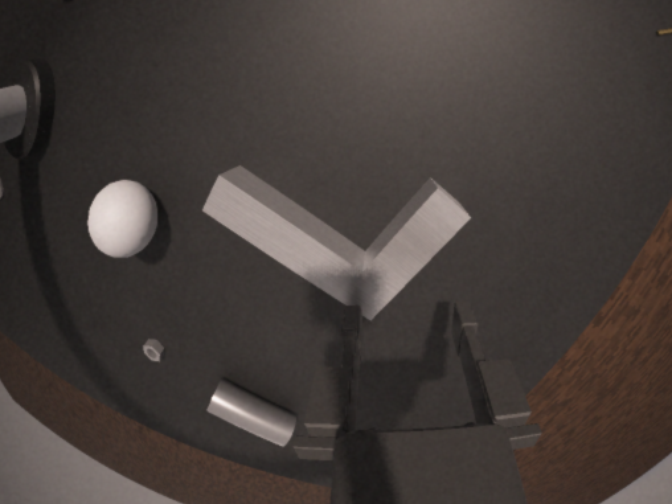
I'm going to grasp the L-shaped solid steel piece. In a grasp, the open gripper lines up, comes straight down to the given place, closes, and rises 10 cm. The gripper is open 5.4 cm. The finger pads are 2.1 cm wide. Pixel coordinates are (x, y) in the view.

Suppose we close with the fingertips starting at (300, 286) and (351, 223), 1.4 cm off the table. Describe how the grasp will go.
It's held firmly, and lifts cleanly.
